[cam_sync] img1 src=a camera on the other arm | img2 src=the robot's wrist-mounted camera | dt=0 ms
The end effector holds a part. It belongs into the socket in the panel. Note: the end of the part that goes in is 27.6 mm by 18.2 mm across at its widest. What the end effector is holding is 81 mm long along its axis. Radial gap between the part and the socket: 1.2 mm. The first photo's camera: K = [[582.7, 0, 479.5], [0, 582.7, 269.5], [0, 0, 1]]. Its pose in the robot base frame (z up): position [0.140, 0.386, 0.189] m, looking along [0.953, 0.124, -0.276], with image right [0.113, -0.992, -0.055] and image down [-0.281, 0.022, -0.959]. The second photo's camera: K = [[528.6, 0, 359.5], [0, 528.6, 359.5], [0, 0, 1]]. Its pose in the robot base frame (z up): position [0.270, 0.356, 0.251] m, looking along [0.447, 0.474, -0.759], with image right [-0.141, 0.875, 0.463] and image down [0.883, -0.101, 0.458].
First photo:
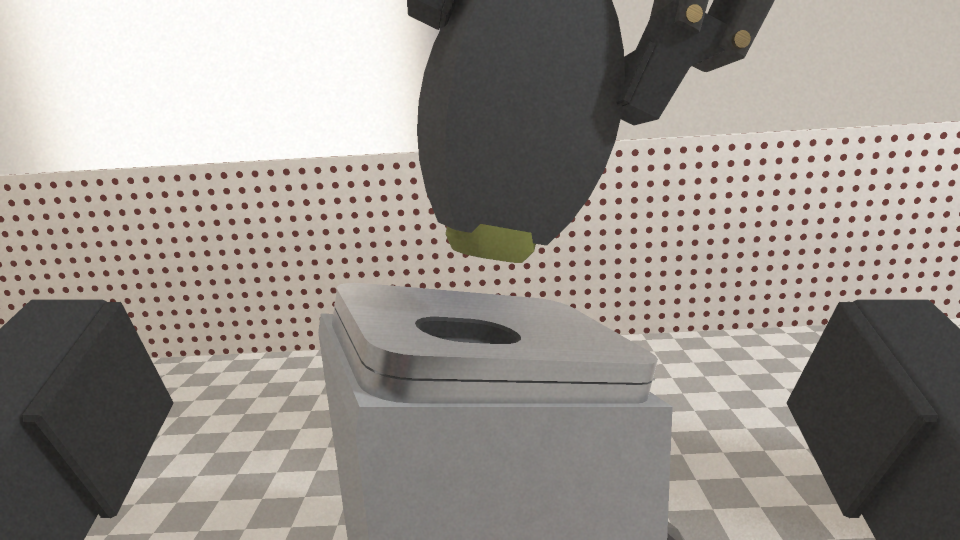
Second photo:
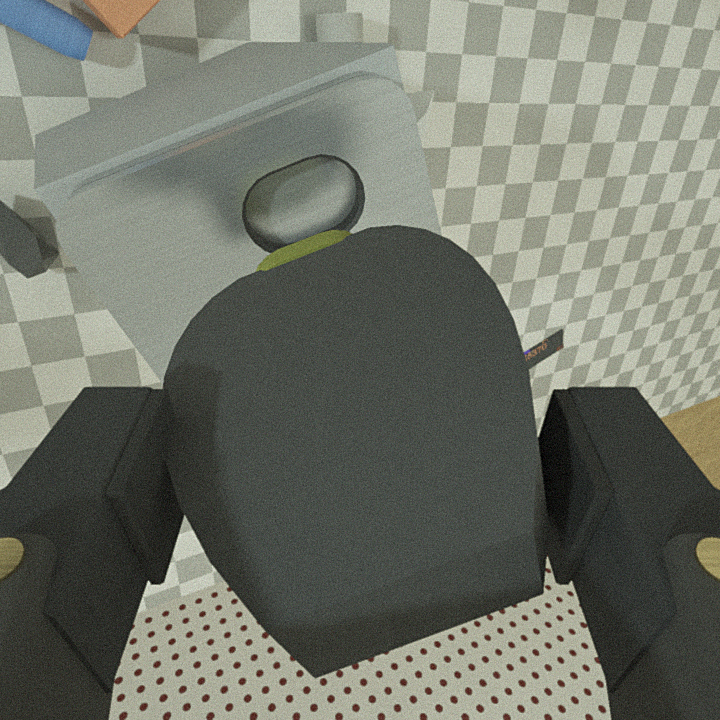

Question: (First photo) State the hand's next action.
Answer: Shift the part 1.4 mm left and 6.5 mm to the near side. Then push it straight in.
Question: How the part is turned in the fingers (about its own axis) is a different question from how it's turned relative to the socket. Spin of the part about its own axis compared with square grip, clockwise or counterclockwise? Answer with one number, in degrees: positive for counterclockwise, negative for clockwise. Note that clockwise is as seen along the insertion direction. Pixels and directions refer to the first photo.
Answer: +17
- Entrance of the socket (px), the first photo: (468, 329)
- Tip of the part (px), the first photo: (487, 255)
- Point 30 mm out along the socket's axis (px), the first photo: (487, 229)
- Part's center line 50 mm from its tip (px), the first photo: (524, 84)
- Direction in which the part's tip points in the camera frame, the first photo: [-0.20, 0.97, 0.15]
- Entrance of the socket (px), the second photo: (304, 207)
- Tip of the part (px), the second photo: (311, 268)
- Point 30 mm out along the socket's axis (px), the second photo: (327, 257)
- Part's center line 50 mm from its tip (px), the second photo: (356, 418)
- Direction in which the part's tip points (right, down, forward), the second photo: [-0.21, -0.60, 0.77]
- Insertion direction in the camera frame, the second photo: [-0.24, -0.57, 0.79]
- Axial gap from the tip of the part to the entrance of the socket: 21.6 mm
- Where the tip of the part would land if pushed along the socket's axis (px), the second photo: (297, 232)
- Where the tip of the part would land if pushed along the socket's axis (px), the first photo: (474, 324)
